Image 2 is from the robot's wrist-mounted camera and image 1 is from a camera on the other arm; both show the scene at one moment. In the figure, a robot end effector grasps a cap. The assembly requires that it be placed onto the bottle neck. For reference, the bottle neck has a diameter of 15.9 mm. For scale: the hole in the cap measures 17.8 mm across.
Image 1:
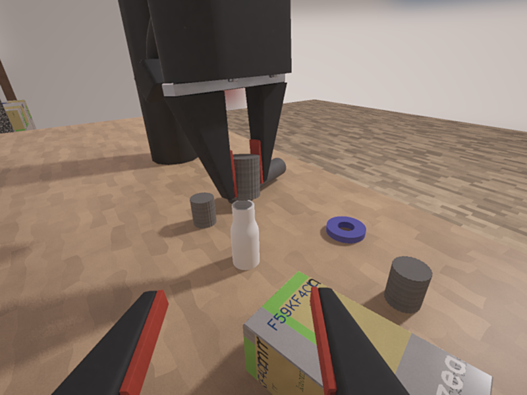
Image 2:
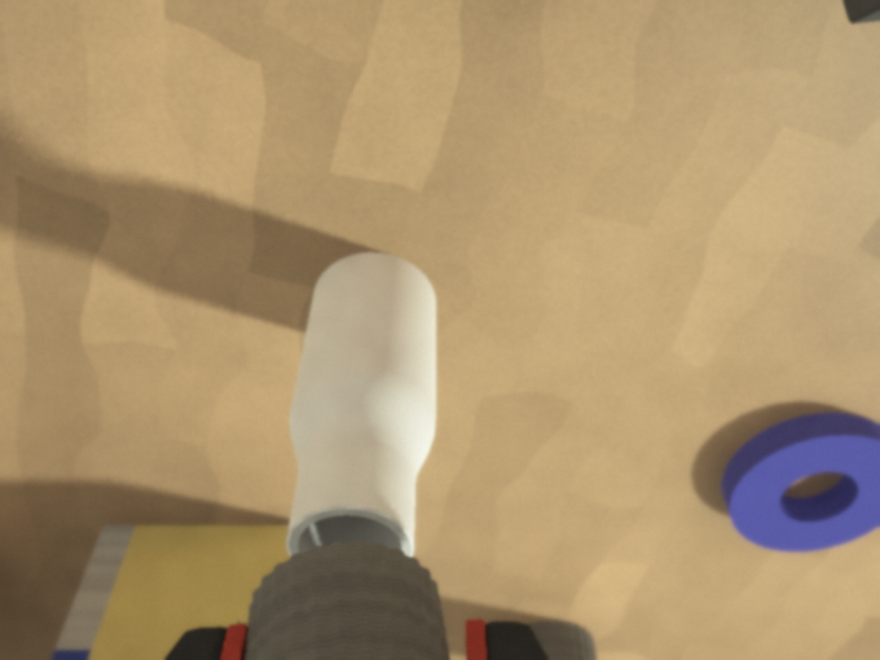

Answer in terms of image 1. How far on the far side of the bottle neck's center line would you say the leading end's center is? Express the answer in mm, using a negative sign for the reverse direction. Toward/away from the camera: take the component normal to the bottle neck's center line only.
-0.9
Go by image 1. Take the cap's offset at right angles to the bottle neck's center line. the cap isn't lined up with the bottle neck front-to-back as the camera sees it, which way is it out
forward, toward the camera
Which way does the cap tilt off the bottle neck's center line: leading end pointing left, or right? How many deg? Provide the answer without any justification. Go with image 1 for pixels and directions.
Left, 1°
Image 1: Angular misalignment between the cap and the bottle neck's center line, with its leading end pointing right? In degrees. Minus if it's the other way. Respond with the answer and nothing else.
-1
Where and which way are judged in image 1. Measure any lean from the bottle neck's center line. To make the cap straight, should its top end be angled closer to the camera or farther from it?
It should be angled closer to the camera.
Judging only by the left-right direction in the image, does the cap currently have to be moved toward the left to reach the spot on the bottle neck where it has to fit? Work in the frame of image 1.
Yes
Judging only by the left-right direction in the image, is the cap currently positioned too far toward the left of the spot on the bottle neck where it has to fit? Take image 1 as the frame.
No
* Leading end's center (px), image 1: x=243, y=195
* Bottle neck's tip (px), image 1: x=243, y=204
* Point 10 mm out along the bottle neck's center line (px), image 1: x=242, y=191
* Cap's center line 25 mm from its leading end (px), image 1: x=242, y=159
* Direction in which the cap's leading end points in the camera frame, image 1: [0.01, 0.95, 0.31]
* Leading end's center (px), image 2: x=345, y=608
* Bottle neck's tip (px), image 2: x=350, y=549
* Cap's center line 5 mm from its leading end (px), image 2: x=347, y=644
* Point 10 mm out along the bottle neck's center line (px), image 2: x=342, y=620
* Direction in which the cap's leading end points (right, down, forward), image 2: [-0.13, -0.53, 0.84]
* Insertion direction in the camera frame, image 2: [0.00, -0.62, 0.79]
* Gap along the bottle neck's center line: 7.6 mm
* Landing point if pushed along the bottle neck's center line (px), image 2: x=351, y=555
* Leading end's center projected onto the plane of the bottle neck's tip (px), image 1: x=244, y=205
